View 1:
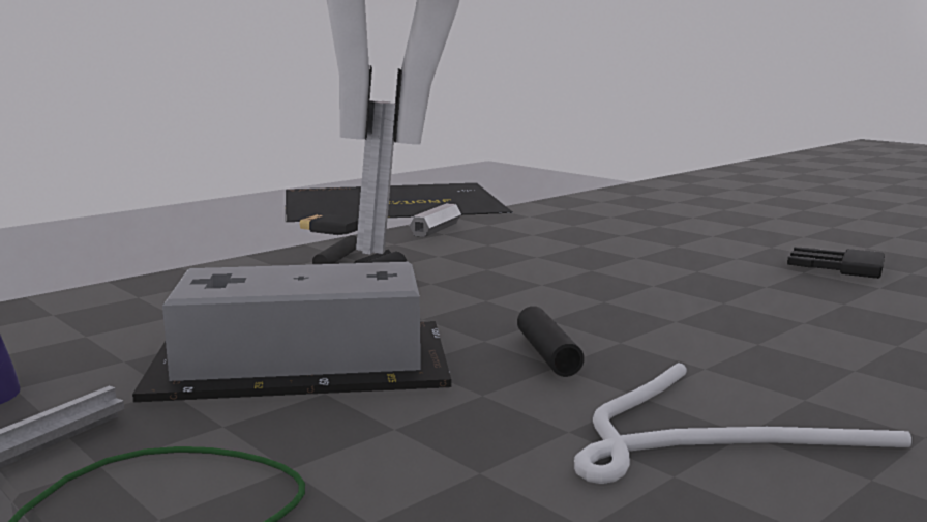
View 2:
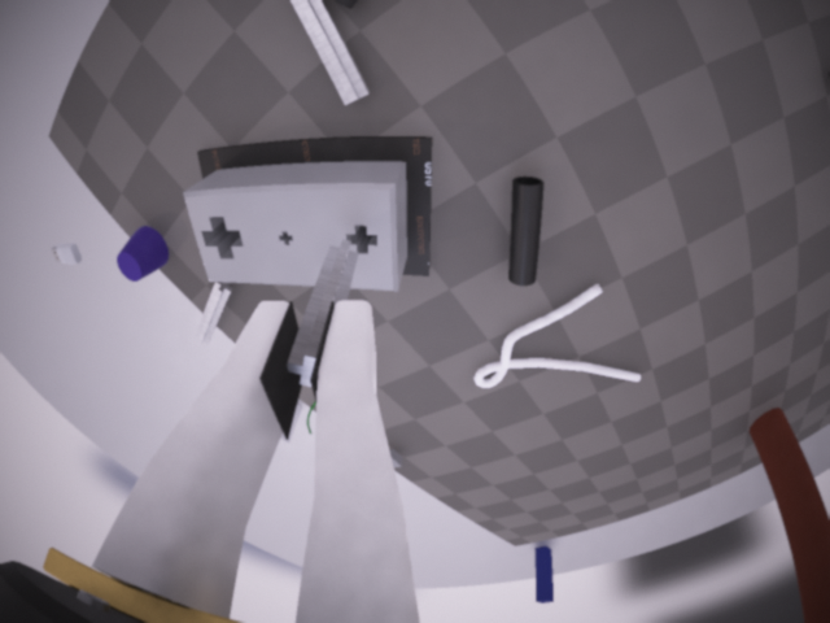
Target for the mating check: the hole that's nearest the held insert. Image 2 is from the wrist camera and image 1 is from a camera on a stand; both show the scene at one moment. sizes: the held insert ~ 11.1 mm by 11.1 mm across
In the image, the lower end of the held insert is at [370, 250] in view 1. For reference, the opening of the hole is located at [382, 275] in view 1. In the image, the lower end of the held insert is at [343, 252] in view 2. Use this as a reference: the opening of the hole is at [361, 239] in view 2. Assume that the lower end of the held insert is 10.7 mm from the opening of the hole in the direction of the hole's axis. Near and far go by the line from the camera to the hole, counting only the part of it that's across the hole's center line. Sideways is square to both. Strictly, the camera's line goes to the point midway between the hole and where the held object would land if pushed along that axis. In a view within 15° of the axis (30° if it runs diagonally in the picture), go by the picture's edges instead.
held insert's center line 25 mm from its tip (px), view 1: [375, 190]
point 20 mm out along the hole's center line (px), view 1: [380, 228]
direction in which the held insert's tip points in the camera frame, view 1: [-0.11, 0.97, 0.24]
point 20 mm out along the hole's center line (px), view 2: [349, 265]
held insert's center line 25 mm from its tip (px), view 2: [331, 290]
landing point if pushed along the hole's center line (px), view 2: [350, 239]
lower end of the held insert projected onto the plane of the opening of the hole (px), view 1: [371, 275]
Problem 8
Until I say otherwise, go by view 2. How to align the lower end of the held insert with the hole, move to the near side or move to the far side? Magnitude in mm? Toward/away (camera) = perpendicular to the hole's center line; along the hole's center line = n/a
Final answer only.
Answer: 2.2 mm to the near side
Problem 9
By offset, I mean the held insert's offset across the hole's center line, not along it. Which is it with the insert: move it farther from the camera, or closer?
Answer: Move it closer to the camera, 2.2 mm.
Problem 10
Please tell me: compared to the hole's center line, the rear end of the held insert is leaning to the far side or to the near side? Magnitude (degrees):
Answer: 3° to the near side
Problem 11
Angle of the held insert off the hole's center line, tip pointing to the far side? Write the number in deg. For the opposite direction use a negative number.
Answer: 3
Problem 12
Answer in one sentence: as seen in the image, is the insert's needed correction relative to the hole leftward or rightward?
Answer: Its needed correction is rightward.
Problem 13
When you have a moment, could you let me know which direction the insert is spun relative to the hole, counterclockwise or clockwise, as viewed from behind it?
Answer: Clockwise
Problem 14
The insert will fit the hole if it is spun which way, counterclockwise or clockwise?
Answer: counterclockwise
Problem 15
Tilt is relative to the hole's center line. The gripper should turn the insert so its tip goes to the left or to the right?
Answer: So the tip goes to the right.
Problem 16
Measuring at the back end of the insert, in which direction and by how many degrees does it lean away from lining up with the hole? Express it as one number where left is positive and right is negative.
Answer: -5°
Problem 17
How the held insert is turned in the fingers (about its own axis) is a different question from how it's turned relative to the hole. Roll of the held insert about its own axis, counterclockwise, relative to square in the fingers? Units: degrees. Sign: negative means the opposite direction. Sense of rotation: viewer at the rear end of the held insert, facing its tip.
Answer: -18
